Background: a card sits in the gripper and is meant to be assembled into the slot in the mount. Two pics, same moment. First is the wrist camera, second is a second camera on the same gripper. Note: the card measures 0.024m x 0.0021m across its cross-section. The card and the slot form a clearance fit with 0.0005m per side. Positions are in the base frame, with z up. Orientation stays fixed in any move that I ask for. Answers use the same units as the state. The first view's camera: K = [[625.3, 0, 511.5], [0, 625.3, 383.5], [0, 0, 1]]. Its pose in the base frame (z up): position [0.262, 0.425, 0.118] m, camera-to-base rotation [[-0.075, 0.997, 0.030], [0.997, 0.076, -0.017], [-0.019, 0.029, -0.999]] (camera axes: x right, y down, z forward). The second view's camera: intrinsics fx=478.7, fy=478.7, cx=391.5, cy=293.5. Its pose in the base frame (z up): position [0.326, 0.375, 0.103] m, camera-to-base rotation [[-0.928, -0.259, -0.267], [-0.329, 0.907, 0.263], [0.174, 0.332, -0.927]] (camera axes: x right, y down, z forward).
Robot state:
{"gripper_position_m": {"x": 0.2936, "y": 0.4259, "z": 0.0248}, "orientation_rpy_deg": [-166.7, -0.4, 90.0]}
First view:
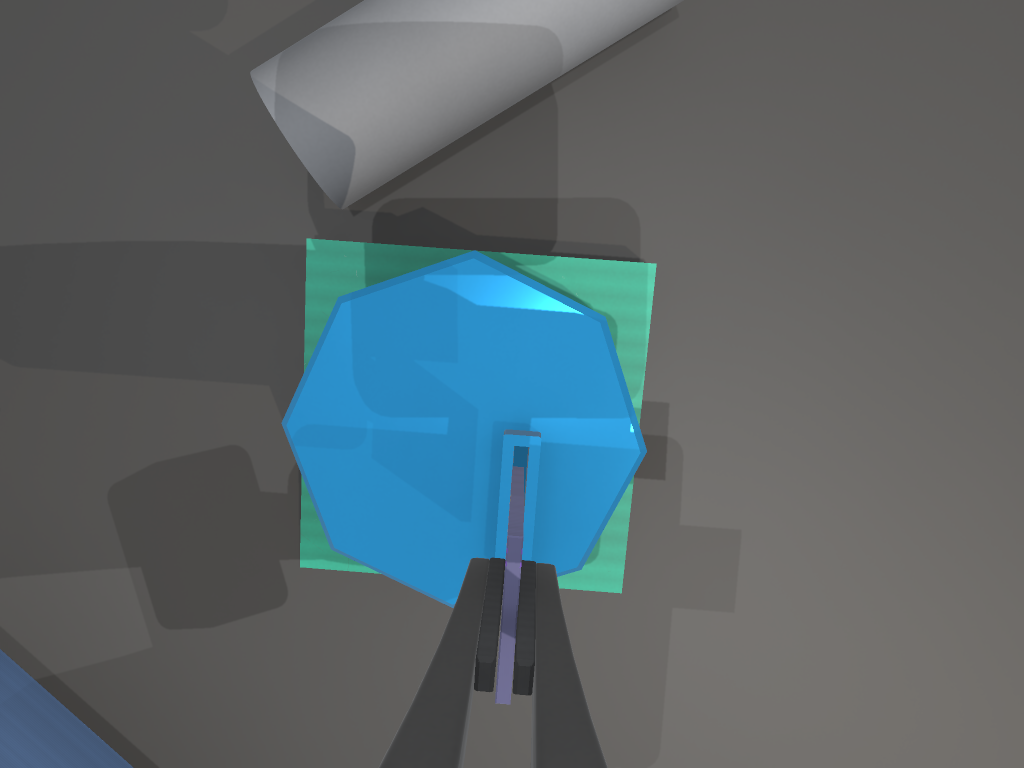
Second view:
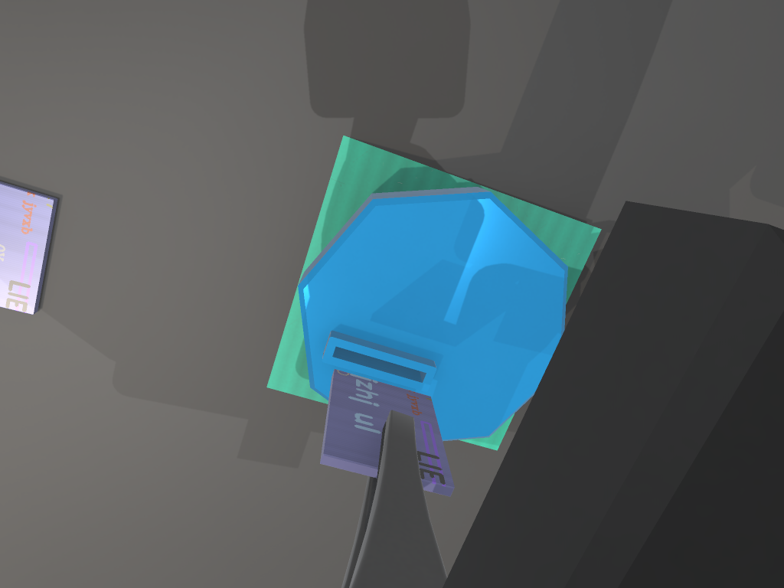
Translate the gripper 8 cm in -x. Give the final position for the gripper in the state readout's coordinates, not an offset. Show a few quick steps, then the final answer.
Now at {"x": 0.2936, "y": 0.4259, "z": 0.0248}
Move by {"x": -0.0800, "y": 0.0000, "z": 0.0000}
x: 0.2936 - 0.0800 = 0.2136
y: 0.4259 + 0.0000 = 0.4259
z: 0.0248 + 0.0000 = 0.0248
So: {"x": 0.2136, "y": 0.4259, "z": 0.0248}
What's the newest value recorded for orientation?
[-166.7, -0.4, 90.0]
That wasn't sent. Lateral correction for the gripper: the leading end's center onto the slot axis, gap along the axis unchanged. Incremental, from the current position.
{"x": -0.0001, "y": 0.0004, "z": 0.0000}
